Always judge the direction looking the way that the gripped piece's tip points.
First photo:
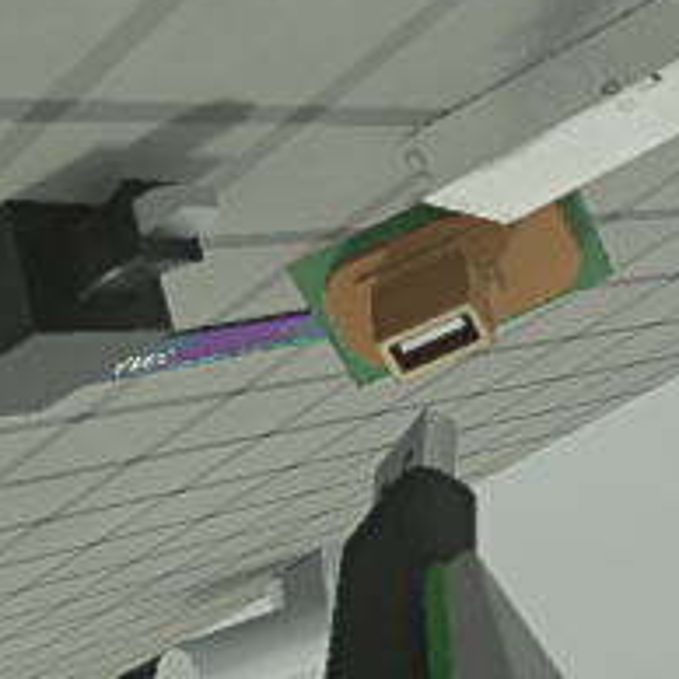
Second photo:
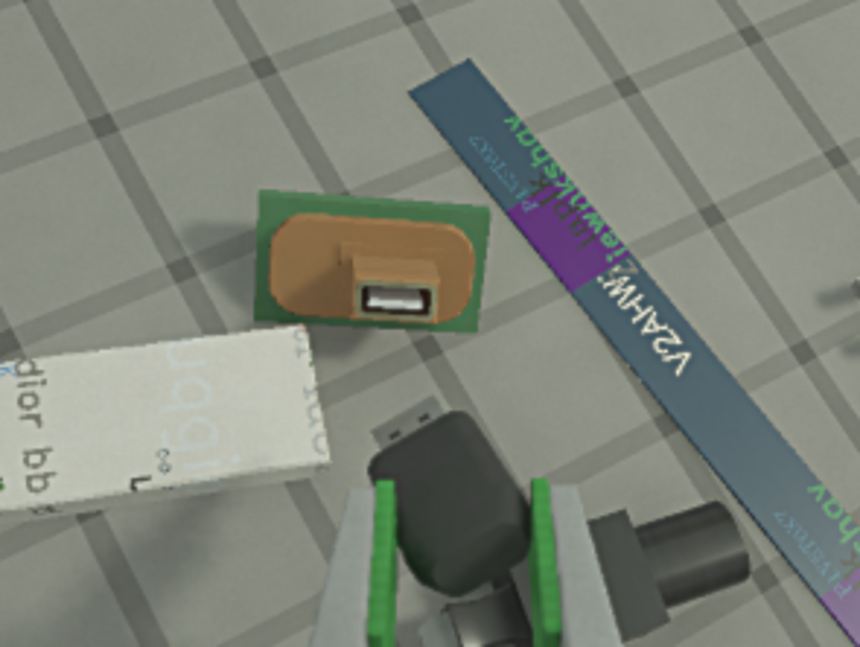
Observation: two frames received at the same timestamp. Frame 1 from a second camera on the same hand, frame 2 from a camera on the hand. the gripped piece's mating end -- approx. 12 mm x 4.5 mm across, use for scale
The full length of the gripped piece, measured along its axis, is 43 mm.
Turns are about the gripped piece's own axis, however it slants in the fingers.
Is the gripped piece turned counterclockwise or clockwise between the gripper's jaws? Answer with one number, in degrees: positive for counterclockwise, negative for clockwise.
26

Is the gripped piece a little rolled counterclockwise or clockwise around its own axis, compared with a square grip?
counterclockwise

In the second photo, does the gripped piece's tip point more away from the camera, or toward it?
away
